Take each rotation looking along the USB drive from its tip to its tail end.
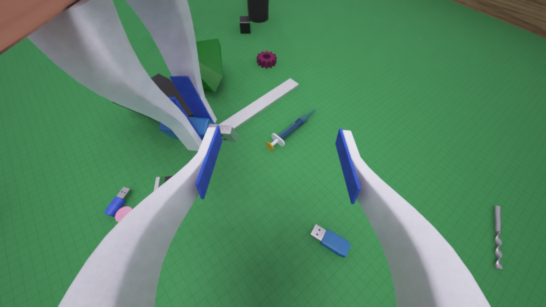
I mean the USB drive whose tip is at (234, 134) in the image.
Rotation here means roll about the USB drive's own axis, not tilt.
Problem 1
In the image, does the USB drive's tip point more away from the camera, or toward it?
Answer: toward
